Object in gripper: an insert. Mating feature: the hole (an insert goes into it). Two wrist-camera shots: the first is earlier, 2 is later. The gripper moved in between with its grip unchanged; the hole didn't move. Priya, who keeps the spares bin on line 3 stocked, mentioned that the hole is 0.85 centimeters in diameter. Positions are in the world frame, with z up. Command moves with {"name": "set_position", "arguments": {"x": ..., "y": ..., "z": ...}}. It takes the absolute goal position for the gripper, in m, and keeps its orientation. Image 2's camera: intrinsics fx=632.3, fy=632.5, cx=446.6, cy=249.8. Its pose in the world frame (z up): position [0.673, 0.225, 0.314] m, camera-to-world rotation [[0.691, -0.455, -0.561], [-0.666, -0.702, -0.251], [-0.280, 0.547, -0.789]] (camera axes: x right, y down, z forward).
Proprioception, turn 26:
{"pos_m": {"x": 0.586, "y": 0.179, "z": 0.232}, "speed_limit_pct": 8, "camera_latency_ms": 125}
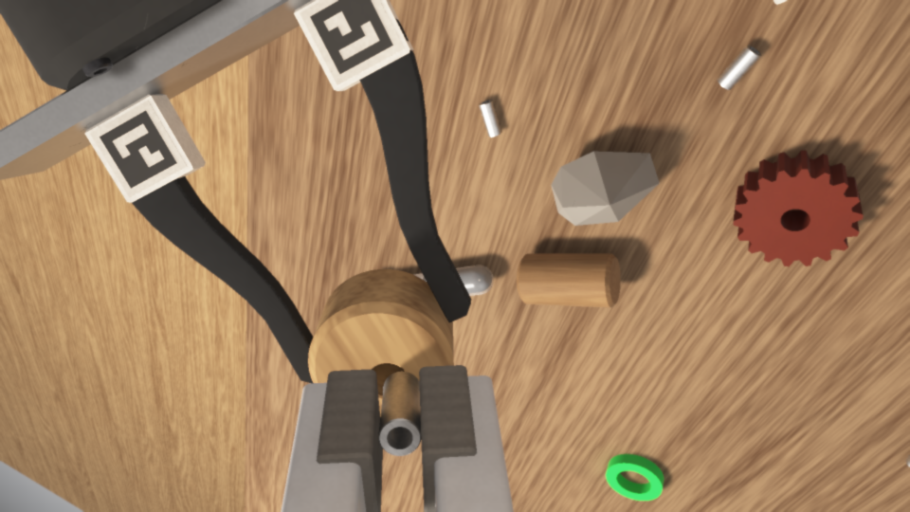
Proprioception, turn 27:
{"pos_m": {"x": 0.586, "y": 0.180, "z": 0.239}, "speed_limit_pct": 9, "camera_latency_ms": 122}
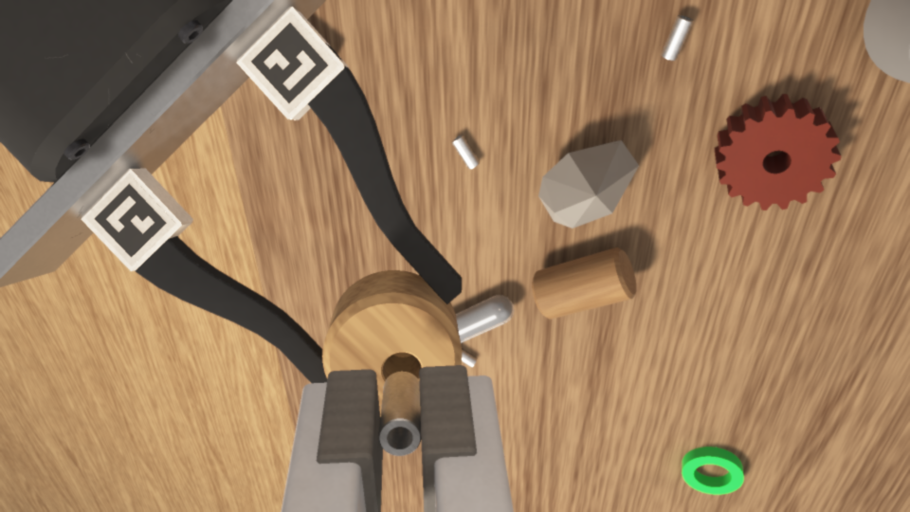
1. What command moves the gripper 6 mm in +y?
{"name": "set_position", "arguments": {"x": 0.586, "y": 0.186, "z": 0.239}}

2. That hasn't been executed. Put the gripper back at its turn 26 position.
{"name": "set_position", "arguments": {"x": 0.586, "y": 0.179, "z": 0.232}}
